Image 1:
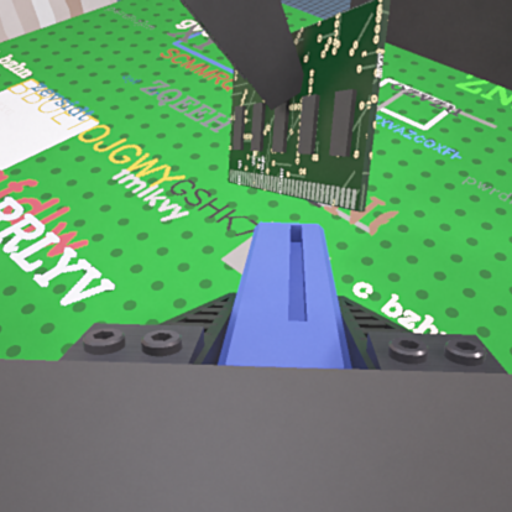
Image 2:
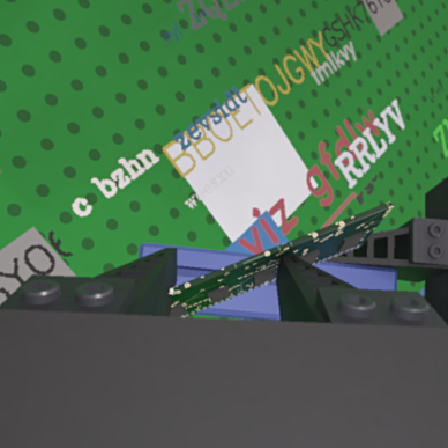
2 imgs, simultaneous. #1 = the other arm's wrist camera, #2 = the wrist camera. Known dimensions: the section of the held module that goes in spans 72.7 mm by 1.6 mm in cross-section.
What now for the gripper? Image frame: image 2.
Tilt the held module's tail end 7 degrees to the right and 3 degrees toward the bottom of the picture, pivoting on its leading end. Turn it 27 degrees clockwise, as seen from its tail end. Shift the held module 1 mm to the left and 5 mm toward the top of the picture. Then slide it straight in.

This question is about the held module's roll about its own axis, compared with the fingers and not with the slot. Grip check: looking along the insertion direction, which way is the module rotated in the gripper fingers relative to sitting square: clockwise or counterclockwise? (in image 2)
Counterclockwise
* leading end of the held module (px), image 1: (279, 193)
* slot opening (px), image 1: (296, 260)
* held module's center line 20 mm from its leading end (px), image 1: (286, 109)
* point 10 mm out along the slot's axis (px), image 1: (298, 224)
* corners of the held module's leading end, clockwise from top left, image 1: (229, 182), (234, 183), (360, 211), (353, 211)
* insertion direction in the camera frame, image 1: [-0.03, 0.92, 0.39]
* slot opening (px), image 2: (249, 277)
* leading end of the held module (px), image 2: (260, 284)
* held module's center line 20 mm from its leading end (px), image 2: (261, 270)
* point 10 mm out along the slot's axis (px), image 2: (253, 273)
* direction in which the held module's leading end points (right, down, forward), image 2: [0.03, 0.26, 0.97]
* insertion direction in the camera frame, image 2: [-0.09, 0.20, 0.98]
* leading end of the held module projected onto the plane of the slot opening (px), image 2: (253, 291)
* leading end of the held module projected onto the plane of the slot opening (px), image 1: (278, 262)

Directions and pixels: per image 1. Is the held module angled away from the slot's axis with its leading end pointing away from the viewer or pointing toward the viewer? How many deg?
toward, 8 degrees

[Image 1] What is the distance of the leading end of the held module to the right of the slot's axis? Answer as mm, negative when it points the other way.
-5

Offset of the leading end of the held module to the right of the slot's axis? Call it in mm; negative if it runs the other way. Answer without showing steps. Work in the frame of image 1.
-5
